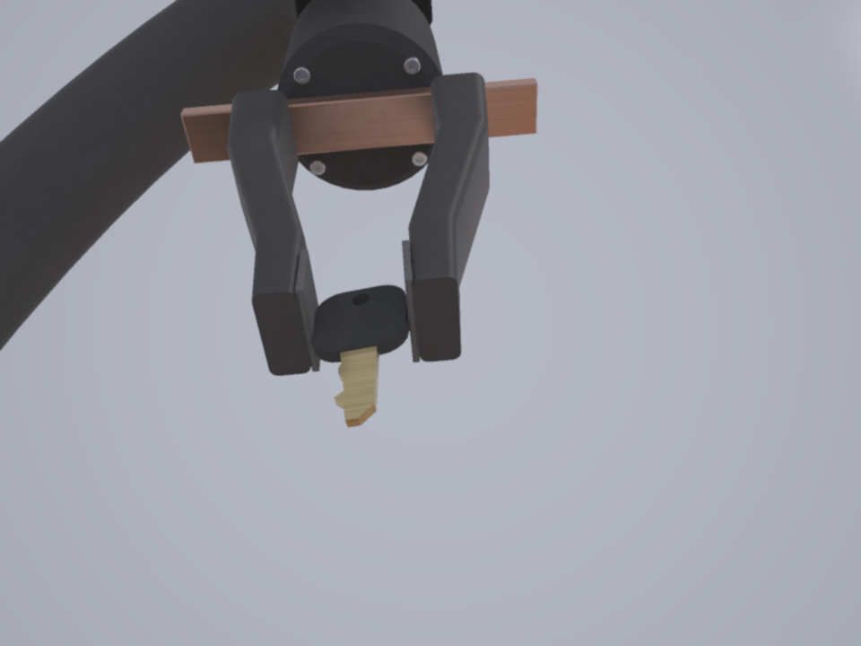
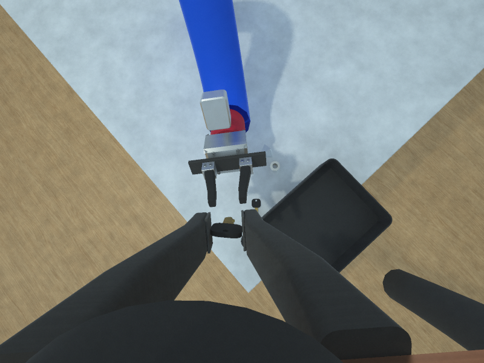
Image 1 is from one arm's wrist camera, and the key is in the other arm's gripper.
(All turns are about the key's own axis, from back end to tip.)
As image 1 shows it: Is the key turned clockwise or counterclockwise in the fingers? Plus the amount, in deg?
8° counterclockwise
